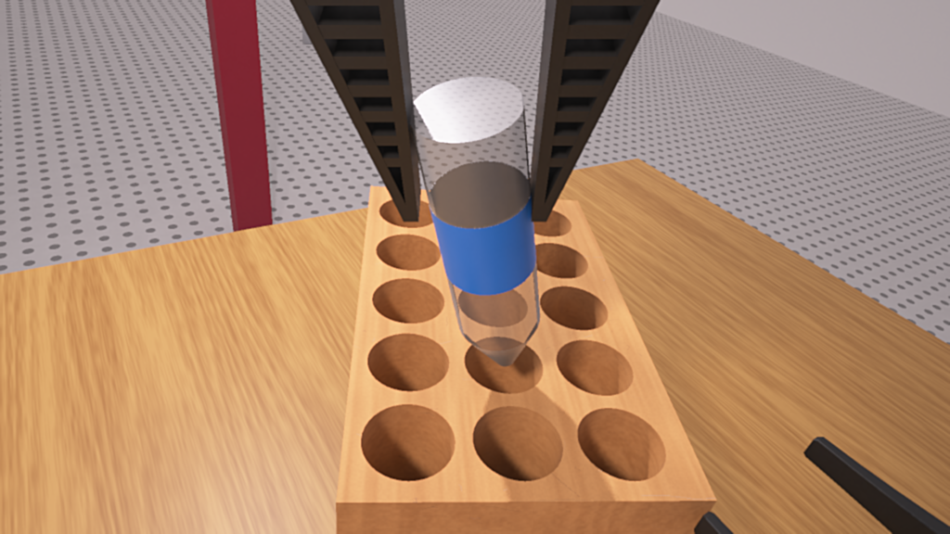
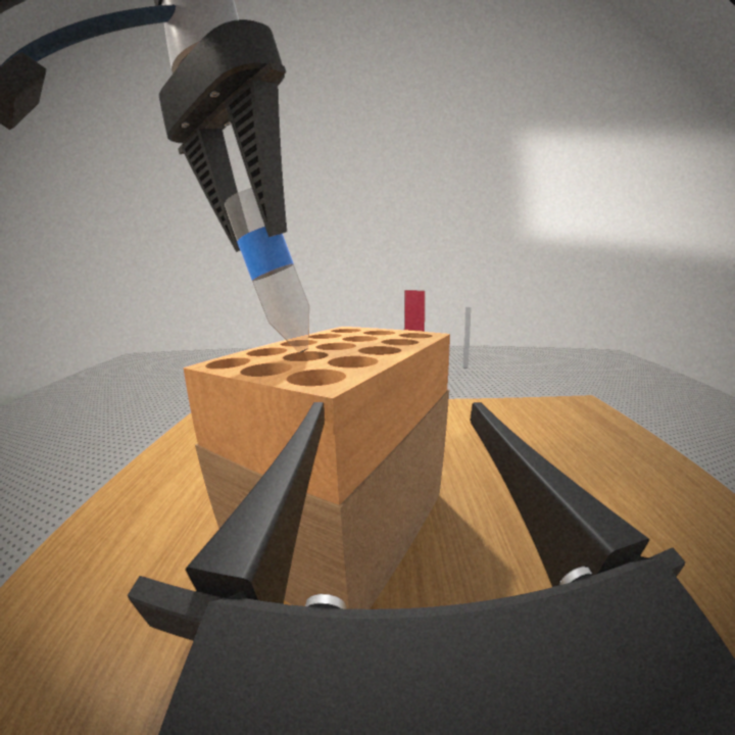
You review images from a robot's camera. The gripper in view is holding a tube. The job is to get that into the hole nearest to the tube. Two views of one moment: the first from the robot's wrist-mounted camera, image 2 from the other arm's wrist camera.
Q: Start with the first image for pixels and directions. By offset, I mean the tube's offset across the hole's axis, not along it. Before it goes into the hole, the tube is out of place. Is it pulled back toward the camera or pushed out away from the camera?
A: Pulled back

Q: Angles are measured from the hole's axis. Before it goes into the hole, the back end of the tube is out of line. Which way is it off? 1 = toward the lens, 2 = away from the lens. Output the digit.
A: 1

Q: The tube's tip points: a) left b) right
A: b
